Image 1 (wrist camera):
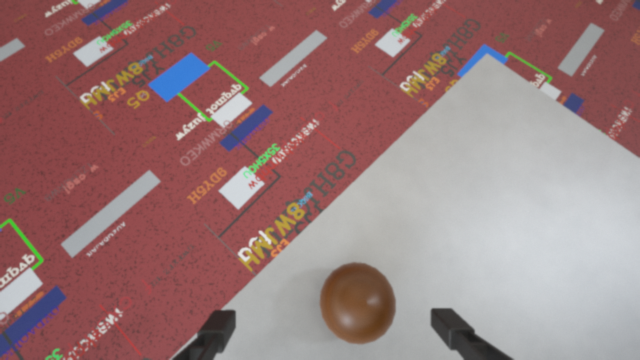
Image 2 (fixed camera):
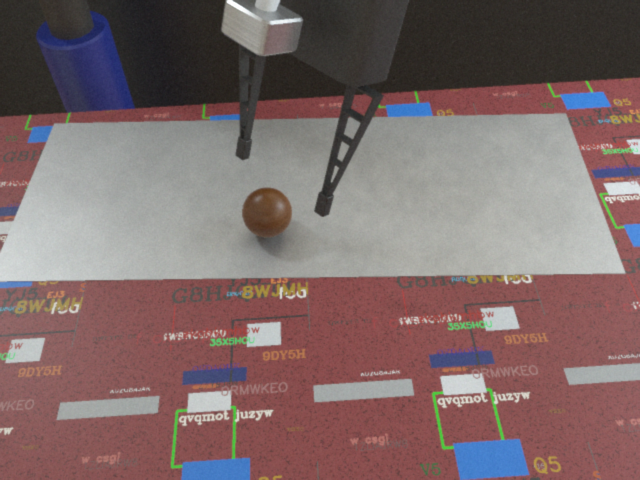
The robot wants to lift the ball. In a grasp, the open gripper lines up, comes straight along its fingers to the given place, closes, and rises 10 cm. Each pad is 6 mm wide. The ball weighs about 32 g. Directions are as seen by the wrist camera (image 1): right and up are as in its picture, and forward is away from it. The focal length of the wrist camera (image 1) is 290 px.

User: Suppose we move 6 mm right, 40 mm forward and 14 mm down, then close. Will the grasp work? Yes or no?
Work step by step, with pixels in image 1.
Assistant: Open fingertips: (265, 310) and (414, 309)
Their height above the table: 26 mm
Way in: clear.
The fingers overlap it by 19 mm from their tips.
Width at the pads: 44 mm
Once gripped, the pads press on it about 15° from head-on.
Weight: about 32 g
Center of mass: (357, 301)
The pads can hold that.
Answer: Yes
